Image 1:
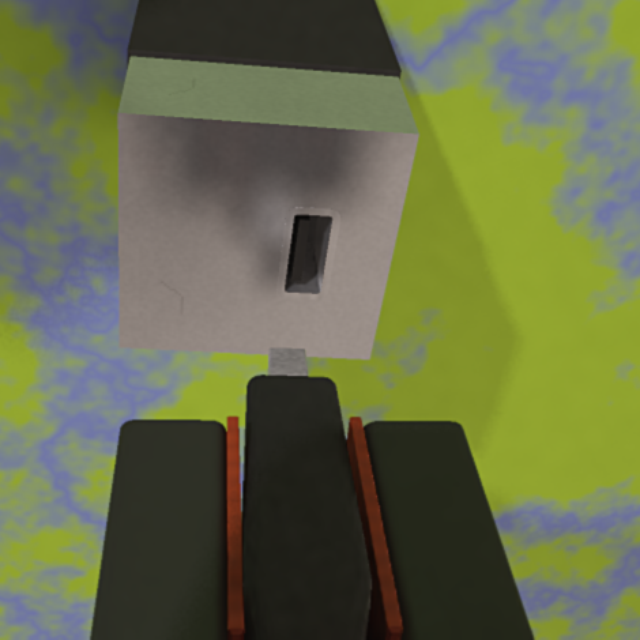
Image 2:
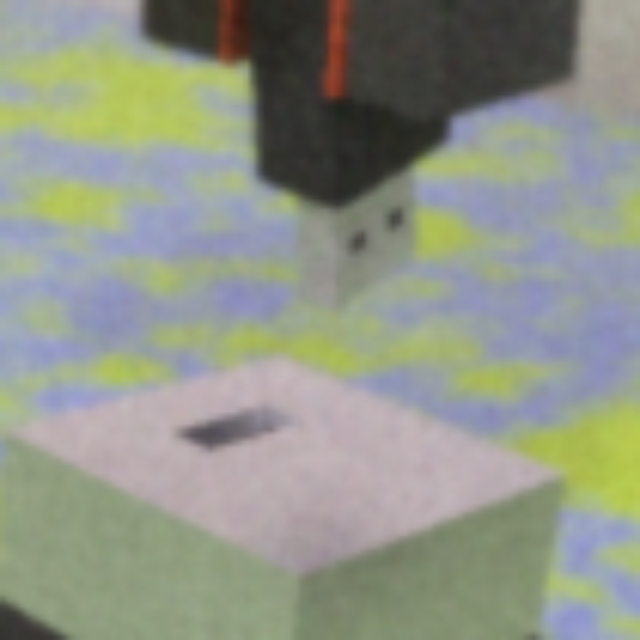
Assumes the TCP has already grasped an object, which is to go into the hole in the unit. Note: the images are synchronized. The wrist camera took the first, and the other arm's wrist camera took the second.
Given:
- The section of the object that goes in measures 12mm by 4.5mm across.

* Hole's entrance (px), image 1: [307, 255]
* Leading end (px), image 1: [284, 390]
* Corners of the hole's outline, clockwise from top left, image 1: [294, 213], [333, 216], [320, 294], [283, 292]
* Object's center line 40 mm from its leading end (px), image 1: [300, 623]
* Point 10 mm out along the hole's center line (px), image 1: [313, 303]
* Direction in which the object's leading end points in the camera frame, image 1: [-0.02, -0.36, 0.93]
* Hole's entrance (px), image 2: [237, 427]
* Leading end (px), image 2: [358, 278]
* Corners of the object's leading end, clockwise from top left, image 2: [297, 298], [380, 244], [418, 258], [336, 313]
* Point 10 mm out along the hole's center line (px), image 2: [248, 322]
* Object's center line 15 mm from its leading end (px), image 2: [354, 131]
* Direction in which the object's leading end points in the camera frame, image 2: [0.01, 0.84, 0.54]
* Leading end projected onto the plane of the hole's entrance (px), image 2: [342, 410]
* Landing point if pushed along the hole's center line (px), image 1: [280, 323]
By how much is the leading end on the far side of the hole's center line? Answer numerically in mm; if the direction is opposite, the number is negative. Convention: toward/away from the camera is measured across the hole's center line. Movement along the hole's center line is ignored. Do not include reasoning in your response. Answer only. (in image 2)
+7.4
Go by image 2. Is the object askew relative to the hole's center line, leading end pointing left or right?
Right
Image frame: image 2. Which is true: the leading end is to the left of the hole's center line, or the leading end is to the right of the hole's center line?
Right
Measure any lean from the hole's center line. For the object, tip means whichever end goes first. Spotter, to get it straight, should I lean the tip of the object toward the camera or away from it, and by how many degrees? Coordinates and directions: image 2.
Toward the camera, 14°
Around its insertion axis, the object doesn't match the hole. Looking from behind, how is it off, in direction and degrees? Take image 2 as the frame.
Counter-clockwise by 3°
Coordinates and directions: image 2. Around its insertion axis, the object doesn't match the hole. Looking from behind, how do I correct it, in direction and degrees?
Clockwise by 3°
